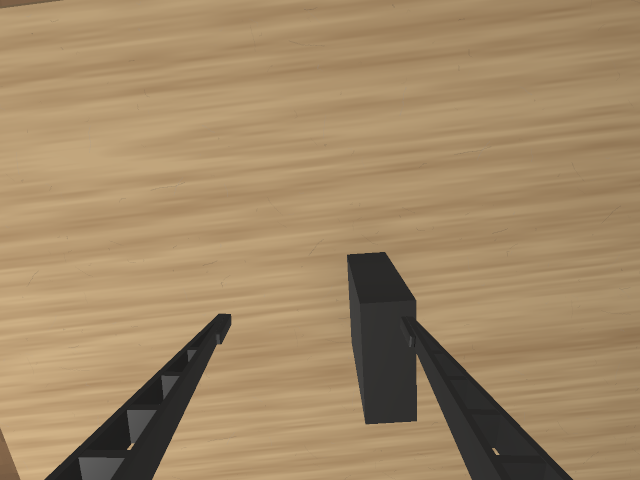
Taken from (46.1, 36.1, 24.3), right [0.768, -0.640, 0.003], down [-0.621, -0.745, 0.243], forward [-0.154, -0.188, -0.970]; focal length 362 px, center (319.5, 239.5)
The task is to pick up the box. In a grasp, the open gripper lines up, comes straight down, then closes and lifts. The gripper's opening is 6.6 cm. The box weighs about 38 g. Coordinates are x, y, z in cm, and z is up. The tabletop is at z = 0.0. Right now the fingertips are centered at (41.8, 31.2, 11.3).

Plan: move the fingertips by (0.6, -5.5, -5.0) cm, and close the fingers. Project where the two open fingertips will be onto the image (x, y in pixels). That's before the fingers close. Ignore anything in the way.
(329, 340) and (448, 342)

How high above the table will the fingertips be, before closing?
6.3 cm

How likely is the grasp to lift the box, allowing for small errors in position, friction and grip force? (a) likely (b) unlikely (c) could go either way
a

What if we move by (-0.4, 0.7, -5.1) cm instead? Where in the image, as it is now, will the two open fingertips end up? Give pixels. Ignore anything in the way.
(239, 270) and (365, 272)

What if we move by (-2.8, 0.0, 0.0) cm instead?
(180, 359) and (344, 362)
